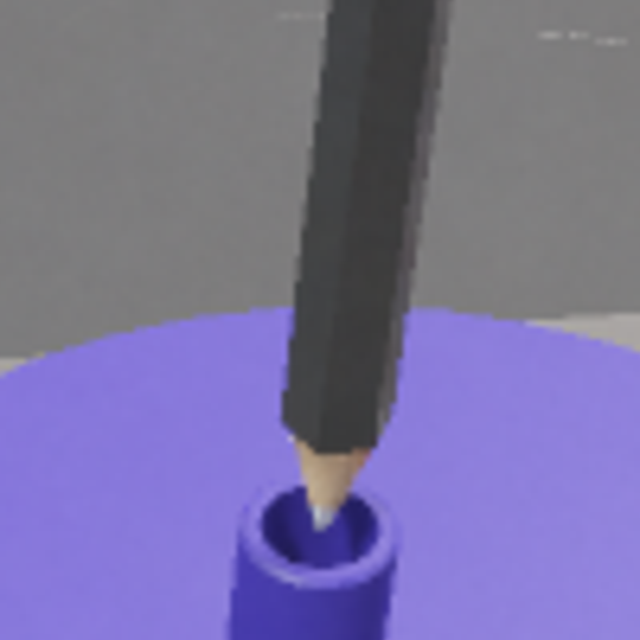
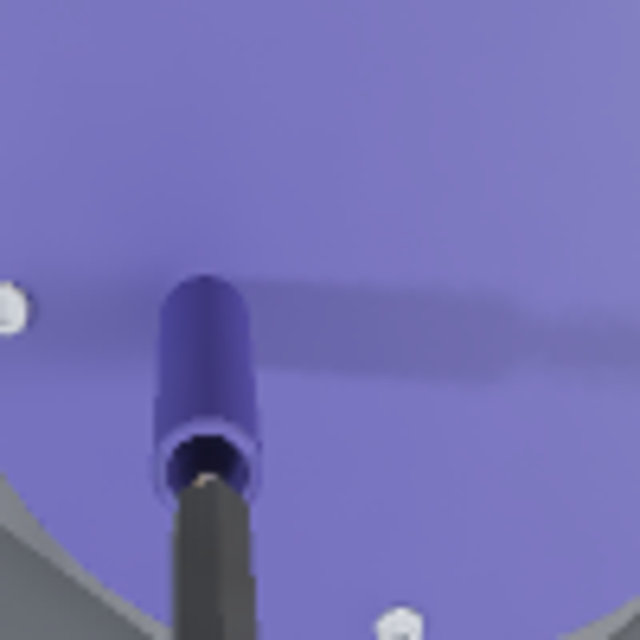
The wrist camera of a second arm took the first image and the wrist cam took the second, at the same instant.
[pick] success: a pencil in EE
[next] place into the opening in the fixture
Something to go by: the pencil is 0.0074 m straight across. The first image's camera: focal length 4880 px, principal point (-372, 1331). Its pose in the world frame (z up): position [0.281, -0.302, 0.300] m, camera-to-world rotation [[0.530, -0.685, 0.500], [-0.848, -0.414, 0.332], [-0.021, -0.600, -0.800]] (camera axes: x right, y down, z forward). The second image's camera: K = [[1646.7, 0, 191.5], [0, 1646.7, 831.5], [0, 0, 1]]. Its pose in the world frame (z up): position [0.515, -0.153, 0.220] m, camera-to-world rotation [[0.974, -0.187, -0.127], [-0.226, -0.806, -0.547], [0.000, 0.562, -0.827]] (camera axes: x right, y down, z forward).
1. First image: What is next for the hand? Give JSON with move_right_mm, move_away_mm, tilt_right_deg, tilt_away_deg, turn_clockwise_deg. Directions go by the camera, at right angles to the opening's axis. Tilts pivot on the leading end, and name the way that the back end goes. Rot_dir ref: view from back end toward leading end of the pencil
{"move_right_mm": -0.2, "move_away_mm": -0.1, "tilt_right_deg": 0, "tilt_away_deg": 0, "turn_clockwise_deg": 0}
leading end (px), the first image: (322, 524)
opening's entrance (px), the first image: (320, 526)
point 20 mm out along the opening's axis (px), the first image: (349, 294)
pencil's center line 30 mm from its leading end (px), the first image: (369, 166)
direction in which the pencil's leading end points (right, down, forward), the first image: [0.02, 0.60, 0.80]
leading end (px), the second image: (209, 475)
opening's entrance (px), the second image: (207, 474)
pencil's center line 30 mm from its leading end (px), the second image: (212, 620)
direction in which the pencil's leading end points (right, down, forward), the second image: [0.00, -0.56, 0.83]
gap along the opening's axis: 0.0002 m
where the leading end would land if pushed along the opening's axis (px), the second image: (209, 474)
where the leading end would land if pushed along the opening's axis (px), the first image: (322, 525)
